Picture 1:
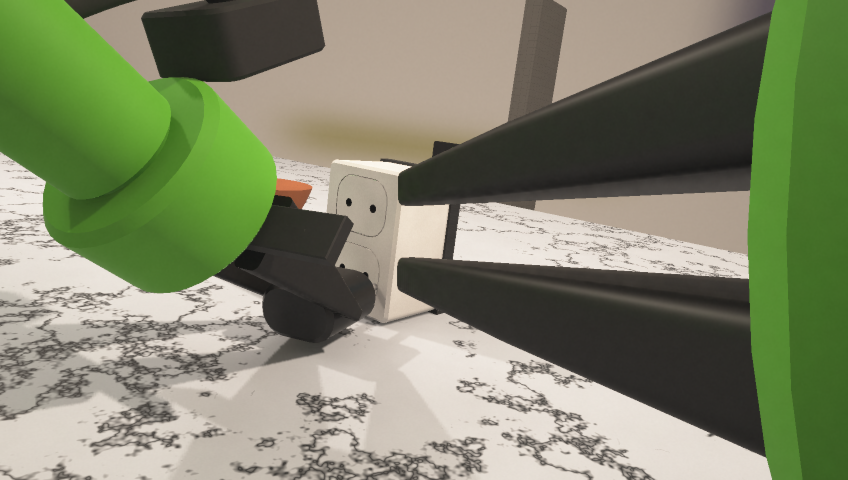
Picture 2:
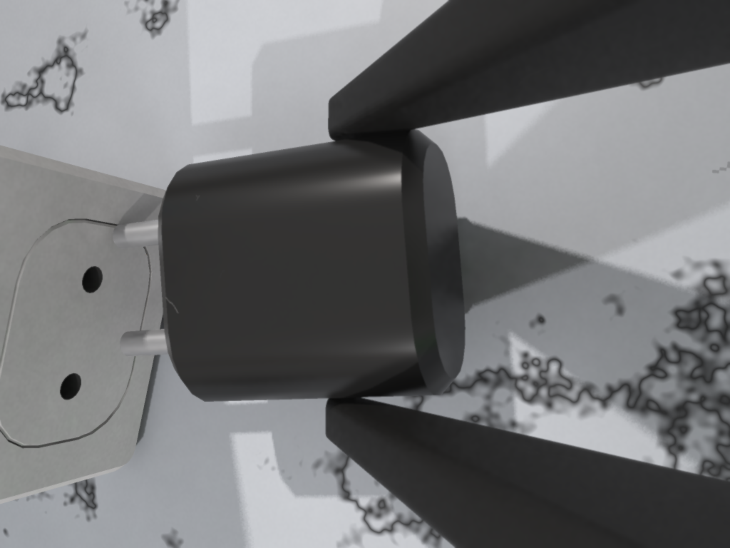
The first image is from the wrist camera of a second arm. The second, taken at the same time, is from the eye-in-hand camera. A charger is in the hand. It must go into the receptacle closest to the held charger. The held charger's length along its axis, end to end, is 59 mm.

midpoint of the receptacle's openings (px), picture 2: (81, 333)
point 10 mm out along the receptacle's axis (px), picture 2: (126, 346)
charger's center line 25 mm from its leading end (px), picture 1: (334, 295)
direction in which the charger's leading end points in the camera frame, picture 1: [0.40, -0.16, 0.90]
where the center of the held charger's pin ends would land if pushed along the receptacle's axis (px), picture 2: (108, 286)
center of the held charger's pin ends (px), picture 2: (122, 290)
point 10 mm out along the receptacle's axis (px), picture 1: (340, 273)
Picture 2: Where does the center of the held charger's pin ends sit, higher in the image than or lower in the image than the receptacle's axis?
higher
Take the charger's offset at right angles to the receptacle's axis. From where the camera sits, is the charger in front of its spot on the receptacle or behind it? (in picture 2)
behind
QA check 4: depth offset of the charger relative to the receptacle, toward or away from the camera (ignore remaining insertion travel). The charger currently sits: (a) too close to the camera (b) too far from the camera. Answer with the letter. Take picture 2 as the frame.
b
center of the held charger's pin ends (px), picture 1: (359, 283)
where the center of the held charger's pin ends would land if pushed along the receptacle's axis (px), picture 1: (363, 282)
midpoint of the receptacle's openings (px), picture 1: (353, 271)
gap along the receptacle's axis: 3.3 mm
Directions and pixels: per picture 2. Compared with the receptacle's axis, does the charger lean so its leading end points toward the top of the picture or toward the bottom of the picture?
down
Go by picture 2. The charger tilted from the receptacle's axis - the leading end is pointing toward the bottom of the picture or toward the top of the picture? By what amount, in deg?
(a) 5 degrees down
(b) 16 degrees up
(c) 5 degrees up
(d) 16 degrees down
d
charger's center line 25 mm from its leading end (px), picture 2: (247, 278)
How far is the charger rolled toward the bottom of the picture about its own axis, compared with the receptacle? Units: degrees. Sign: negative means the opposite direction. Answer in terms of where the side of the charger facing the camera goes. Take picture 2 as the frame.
3
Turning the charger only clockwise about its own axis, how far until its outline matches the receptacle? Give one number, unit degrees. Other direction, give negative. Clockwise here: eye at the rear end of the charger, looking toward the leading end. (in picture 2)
3
